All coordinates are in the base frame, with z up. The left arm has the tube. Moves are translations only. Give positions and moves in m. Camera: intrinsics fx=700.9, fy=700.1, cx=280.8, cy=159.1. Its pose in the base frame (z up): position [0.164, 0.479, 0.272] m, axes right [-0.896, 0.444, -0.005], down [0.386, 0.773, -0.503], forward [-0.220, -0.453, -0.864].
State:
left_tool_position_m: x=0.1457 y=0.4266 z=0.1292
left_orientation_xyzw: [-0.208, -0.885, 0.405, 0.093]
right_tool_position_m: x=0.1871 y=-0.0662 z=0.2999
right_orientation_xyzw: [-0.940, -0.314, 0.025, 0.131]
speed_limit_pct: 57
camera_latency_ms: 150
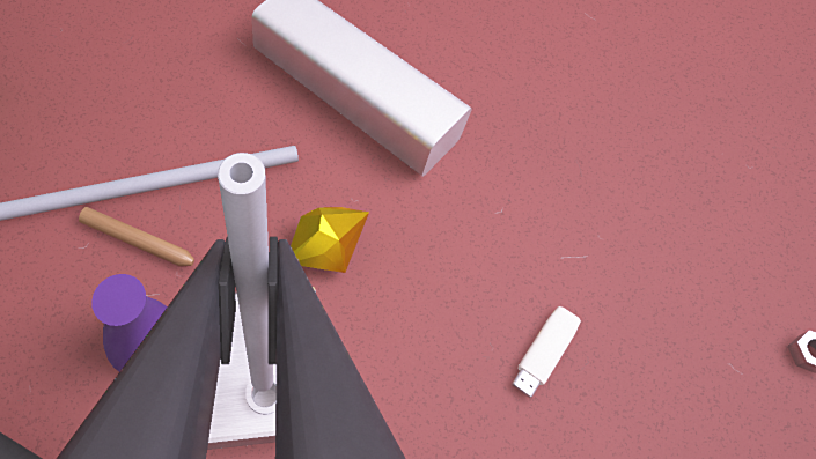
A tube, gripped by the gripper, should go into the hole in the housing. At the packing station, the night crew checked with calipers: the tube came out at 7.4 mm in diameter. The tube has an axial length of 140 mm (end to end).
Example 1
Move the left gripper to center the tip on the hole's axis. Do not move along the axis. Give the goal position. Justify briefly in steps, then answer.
Now at x=0.1457 y=0.4266 z=0.1292
Move by x=-0.0002 y=0.0006 z=0.0000
x: 0.1457 - 0.0002 = 0.1455
y: 0.4266 + 0.0006 = 0.4272
z: 0.1292 + 0.0000 = 0.1292
So: x=0.1455 y=0.4272 z=0.1292

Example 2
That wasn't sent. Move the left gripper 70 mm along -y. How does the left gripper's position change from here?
x=0.0000 y=-0.0700 z=0.0000
